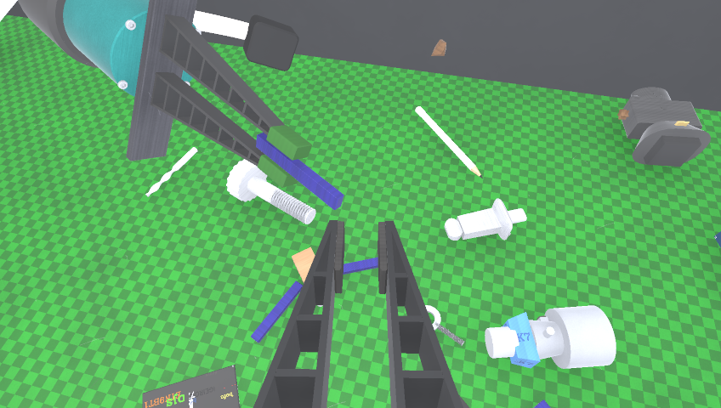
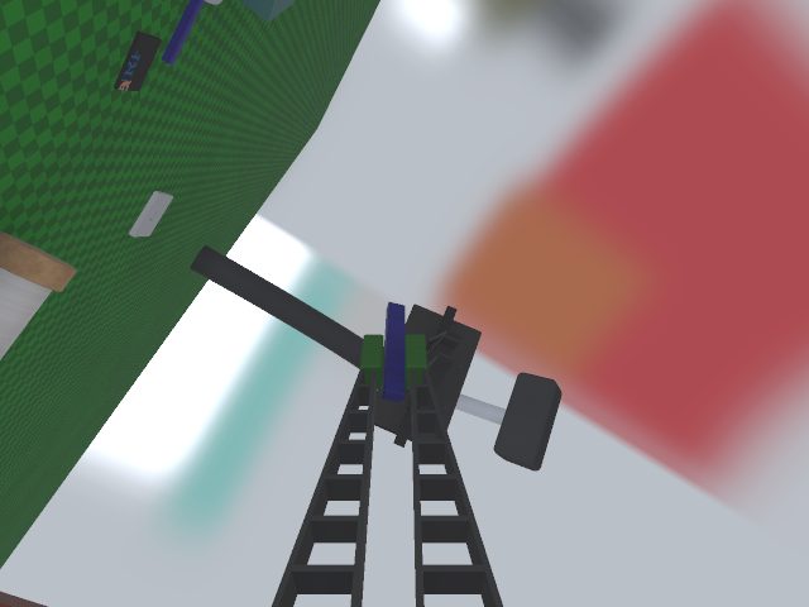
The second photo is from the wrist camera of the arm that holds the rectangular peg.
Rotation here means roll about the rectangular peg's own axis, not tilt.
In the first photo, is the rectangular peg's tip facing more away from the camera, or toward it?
Toward
